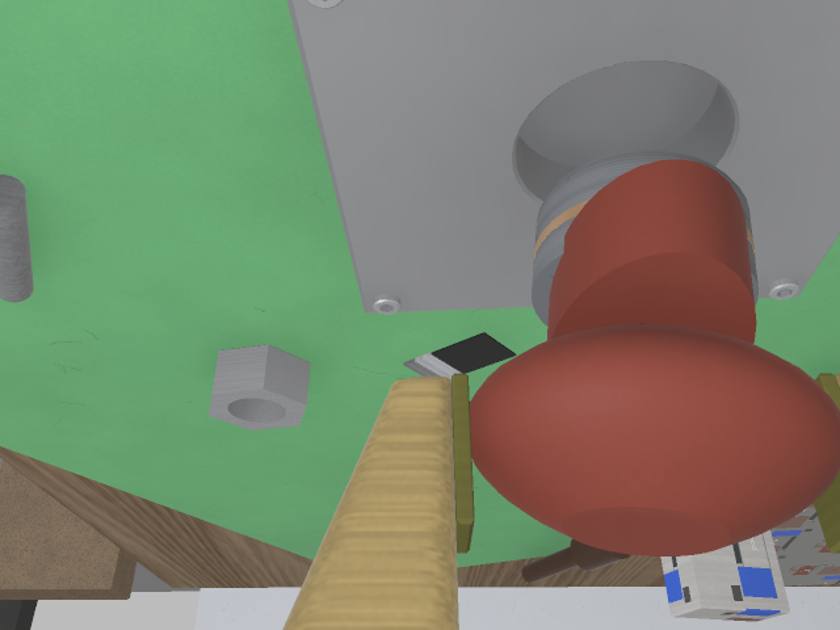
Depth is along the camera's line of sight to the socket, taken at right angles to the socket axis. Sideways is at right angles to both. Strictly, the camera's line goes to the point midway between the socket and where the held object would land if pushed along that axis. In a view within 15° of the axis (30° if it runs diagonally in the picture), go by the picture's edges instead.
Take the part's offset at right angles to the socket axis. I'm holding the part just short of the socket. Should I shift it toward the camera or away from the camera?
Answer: I should shift it toward the camera.

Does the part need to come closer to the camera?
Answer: Yes.

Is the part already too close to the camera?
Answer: No

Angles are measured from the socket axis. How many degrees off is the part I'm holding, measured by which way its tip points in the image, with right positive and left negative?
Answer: 8°

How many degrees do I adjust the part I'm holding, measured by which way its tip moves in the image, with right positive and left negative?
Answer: -8°
